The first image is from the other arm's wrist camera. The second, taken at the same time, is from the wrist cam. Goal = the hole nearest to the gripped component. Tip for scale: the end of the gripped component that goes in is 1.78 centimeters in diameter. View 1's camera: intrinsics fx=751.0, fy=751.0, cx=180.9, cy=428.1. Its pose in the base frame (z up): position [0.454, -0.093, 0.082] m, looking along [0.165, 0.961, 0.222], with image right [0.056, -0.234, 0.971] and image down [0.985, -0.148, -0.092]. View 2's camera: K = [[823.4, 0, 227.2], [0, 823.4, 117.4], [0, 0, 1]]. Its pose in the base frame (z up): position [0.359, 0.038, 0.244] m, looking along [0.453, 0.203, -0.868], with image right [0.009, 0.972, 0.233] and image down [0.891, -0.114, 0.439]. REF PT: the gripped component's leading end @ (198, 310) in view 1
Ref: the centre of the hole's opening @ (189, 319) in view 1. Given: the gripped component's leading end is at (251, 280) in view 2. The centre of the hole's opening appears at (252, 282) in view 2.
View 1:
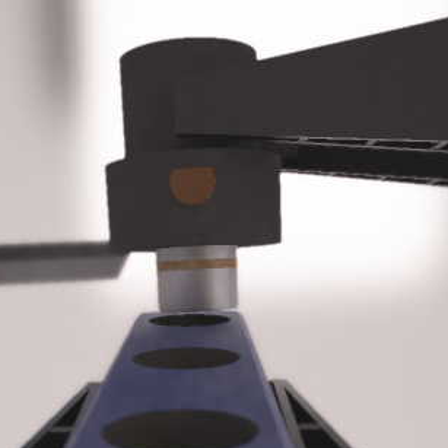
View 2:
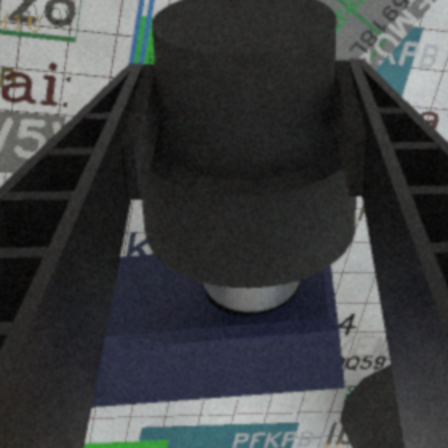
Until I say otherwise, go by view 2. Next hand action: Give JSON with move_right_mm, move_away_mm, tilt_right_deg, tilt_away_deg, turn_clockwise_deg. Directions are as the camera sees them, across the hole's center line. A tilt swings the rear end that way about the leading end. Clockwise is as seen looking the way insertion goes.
{"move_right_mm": 0.1, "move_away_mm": 2.0, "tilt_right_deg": -6, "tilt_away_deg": -1, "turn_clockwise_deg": 0}
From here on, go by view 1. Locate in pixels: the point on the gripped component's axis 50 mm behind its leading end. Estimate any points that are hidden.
(188, 67)
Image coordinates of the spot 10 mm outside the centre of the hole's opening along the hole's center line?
(188, 274)
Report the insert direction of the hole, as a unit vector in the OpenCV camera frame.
[0.02, 0.96, 0.29]
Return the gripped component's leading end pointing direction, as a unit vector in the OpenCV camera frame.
[0.05, 0.98, 0.19]
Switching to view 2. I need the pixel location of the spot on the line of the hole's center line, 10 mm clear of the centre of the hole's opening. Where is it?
(245, 240)
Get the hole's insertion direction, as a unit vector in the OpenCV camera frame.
[0.14, 0.87, 0.48]
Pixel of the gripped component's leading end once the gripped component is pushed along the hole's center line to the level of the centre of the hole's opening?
(252, 289)
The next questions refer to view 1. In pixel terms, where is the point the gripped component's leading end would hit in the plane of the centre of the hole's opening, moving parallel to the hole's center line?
(198, 319)
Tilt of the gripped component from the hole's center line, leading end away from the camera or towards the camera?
towards
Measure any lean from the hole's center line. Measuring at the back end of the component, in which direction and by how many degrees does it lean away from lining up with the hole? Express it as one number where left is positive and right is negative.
+2°
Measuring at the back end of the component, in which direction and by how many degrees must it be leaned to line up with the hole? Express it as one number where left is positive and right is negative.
-2°
